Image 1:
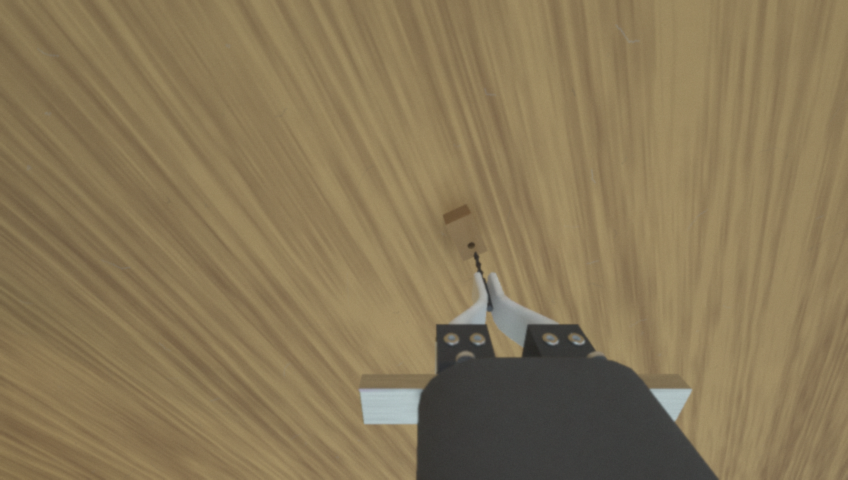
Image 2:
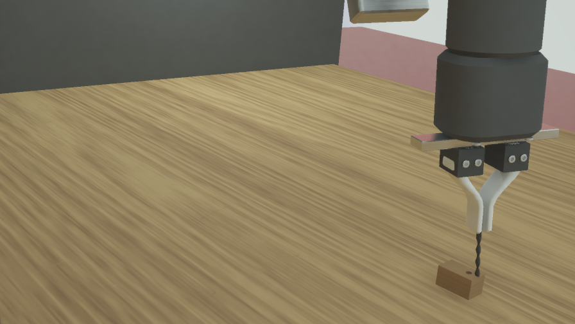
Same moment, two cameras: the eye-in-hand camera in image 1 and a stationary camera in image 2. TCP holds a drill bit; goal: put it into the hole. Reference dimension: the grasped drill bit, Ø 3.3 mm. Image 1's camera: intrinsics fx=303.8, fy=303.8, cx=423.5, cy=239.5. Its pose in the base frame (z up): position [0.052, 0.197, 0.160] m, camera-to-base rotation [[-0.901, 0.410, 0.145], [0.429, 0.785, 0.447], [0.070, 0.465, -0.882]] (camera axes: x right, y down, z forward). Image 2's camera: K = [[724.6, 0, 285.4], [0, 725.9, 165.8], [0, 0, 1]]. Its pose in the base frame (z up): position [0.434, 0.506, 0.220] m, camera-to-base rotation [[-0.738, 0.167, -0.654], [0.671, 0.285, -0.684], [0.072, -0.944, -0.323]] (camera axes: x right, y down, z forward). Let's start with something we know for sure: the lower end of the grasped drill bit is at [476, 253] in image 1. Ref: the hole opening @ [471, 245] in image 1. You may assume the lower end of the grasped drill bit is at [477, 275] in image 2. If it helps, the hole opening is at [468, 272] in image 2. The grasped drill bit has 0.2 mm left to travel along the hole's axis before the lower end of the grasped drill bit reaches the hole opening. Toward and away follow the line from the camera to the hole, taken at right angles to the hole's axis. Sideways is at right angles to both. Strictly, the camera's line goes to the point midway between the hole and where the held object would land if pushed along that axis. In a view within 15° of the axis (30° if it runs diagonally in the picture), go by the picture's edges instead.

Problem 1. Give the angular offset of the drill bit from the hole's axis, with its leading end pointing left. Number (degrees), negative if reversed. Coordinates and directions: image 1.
-5
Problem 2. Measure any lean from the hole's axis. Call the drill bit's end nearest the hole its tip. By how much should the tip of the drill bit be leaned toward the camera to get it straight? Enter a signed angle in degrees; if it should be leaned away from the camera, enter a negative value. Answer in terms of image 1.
5°
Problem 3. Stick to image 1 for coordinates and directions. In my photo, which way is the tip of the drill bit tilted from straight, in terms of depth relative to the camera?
Away from the camera
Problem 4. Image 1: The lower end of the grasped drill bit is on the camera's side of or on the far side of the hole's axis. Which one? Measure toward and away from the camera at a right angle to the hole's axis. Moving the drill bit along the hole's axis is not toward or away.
Far side
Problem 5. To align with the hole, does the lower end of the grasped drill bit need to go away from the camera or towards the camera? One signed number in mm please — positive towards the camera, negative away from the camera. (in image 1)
+6
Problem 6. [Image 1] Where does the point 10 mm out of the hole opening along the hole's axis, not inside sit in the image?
[475, 254]
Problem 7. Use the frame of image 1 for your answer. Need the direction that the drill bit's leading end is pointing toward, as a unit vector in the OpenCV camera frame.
[0.04, -0.43, 0.90]
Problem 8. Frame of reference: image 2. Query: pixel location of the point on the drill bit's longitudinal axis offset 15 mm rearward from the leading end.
[478, 254]
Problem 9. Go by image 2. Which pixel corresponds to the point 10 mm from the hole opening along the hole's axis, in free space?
[471, 258]
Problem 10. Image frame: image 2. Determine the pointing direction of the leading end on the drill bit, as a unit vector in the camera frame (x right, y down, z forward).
[0.04, 0.95, 0.31]
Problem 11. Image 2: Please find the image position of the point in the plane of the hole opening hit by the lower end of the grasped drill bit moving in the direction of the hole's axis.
[477, 276]
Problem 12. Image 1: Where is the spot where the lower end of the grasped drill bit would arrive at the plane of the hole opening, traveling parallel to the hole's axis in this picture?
[475, 253]
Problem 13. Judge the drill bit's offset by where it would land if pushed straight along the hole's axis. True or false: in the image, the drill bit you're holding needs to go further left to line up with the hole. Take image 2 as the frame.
True
